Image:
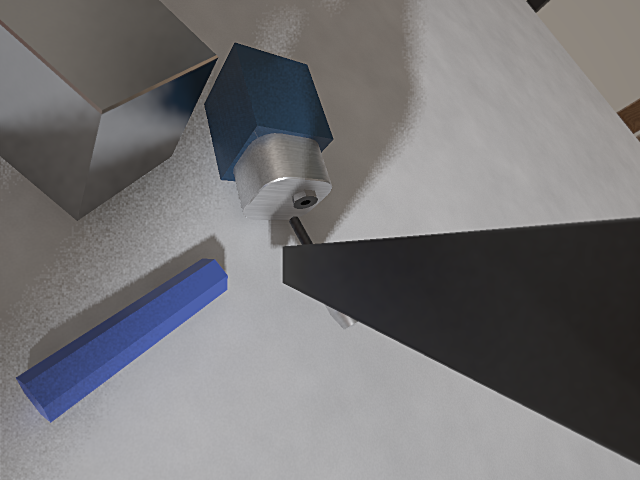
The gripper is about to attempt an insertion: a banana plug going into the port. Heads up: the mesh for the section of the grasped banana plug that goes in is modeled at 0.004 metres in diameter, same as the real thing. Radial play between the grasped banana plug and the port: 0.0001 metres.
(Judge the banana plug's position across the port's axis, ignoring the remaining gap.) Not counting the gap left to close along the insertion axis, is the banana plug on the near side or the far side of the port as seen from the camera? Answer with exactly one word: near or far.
near

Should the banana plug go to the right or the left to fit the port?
It should go to the right.

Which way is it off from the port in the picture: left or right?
Left

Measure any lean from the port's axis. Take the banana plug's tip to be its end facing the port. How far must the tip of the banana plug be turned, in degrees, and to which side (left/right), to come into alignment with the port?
12 degrees, right
